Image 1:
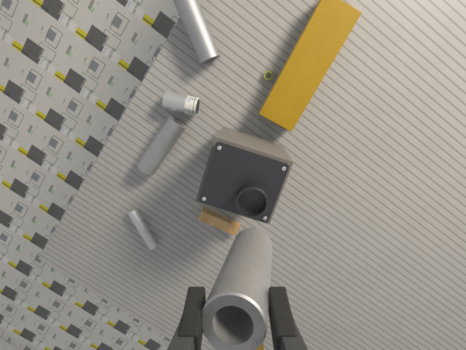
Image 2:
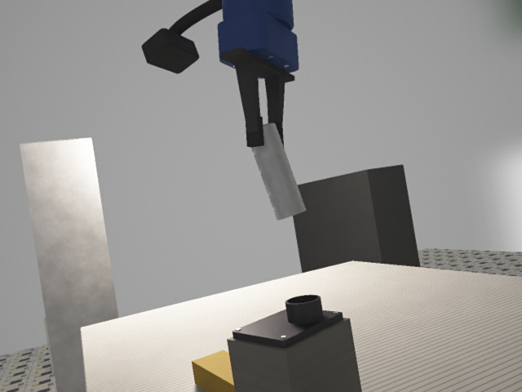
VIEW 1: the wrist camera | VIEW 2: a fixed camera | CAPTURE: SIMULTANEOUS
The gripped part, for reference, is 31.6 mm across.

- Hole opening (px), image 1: [251, 203]
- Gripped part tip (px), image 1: [252, 246]
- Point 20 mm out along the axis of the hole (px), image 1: [252, 210]
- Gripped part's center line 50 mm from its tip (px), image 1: [244, 277]
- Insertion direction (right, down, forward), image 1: [0.06, -0.27, 0.96]
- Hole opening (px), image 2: [302, 299]
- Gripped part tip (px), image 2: [291, 215]
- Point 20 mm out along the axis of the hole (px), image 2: [299, 279]
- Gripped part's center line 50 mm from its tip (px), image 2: [275, 169]
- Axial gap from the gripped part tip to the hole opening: 87 mm
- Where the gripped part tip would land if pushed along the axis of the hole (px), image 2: [305, 299]
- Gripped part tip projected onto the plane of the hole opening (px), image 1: [252, 205]
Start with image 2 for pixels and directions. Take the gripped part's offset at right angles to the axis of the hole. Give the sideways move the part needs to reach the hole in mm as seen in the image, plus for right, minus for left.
-3 mm
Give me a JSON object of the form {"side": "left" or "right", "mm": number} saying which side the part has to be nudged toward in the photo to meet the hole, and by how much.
{"side": "left", "mm": 3}
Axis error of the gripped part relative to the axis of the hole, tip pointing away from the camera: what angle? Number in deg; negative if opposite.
2
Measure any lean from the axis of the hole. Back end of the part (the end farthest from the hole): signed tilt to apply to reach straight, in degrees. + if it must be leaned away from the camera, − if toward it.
2°
